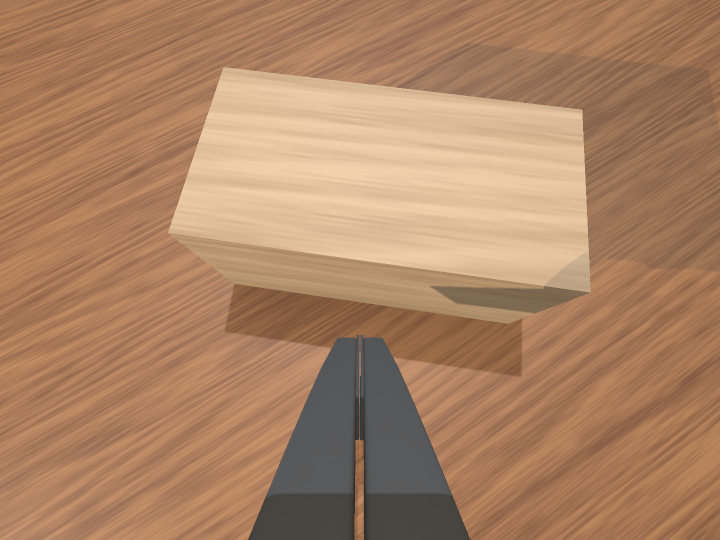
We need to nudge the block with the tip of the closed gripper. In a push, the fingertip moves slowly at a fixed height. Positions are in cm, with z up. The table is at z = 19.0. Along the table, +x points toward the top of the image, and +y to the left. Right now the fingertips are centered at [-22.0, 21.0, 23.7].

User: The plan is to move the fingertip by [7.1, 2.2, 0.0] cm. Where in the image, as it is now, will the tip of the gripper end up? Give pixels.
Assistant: [294, 134]

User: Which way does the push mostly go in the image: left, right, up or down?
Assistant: up

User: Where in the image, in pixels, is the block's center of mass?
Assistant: [381, 209]

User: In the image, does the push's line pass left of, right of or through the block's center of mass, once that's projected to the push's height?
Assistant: Left of it

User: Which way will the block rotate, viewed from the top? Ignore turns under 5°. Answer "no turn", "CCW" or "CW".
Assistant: CW

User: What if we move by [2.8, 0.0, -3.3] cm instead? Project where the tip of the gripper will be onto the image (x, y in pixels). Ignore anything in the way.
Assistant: [359, 287]

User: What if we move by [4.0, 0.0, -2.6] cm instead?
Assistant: [359, 250]

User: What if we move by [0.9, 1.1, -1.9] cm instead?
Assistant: [325, 331]

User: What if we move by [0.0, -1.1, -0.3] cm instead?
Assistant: [398, 356]

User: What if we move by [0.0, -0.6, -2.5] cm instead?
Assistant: [378, 360]

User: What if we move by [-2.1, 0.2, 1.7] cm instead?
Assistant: [350, 455]

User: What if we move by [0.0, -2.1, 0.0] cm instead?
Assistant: [436, 355]

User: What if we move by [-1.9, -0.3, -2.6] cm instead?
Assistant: [370, 420]
